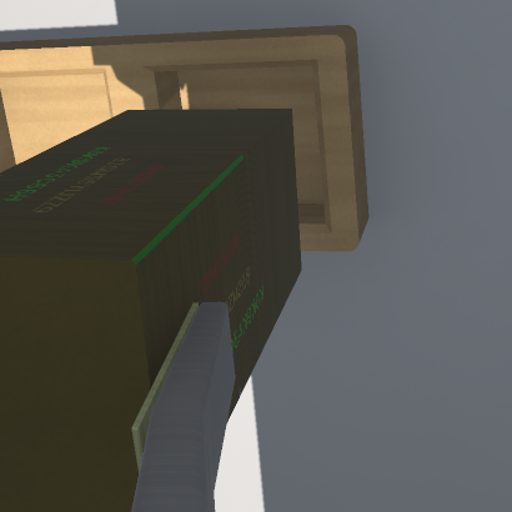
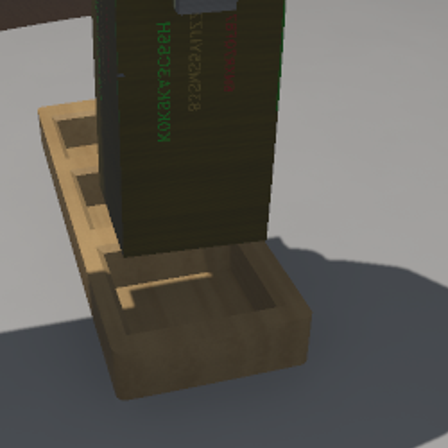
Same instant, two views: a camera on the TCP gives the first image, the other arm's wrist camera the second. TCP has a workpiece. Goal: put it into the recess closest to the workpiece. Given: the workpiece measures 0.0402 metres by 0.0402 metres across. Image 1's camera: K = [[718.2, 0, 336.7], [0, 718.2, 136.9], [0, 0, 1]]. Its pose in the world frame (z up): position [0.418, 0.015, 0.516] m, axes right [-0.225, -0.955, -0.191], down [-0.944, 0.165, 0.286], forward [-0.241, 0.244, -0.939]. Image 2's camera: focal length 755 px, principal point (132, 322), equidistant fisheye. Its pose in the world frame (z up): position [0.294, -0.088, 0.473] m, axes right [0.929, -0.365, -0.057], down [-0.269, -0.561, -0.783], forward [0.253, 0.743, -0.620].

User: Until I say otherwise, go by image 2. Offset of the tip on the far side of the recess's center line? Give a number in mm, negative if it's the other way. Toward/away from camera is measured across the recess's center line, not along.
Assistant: -2.8
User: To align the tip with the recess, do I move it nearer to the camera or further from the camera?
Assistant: Further
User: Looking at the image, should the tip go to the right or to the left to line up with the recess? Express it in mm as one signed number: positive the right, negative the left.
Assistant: 1.7
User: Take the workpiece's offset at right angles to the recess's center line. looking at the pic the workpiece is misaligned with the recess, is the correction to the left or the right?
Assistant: to the right
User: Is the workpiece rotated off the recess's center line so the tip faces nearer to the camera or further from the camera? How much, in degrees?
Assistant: Further, 1 degree
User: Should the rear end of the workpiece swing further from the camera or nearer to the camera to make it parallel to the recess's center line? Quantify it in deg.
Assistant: Further, 1 degree
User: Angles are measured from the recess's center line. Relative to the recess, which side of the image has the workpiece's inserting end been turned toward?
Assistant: Left
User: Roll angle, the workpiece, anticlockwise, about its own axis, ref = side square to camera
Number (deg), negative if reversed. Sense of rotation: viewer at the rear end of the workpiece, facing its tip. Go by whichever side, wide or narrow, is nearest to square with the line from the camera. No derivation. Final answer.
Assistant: 15
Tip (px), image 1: (215, 190)
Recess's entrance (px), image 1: (238, 150)
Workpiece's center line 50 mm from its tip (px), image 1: (123, 283)
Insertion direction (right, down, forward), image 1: [0.19, -0.29, 0.94]
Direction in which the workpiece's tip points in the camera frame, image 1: [0.16, -0.25, 0.95]
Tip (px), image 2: (178, 211)
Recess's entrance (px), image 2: (185, 273)
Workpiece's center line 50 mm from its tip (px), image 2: (180, 48)
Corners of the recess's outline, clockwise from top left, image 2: (102, 248), (230, 227), (278, 302), (131, 329)
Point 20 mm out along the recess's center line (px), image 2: (184, 218)
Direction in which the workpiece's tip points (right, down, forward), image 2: [0.02, 0.77, 0.64]
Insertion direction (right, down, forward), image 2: [0.06, 0.78, 0.62]
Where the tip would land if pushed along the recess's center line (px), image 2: (180, 279)
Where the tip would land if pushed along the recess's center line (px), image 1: (246, 158)
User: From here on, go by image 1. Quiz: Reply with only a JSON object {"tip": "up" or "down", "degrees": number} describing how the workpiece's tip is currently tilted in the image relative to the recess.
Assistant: {"tip": "down", "degrees": 2}
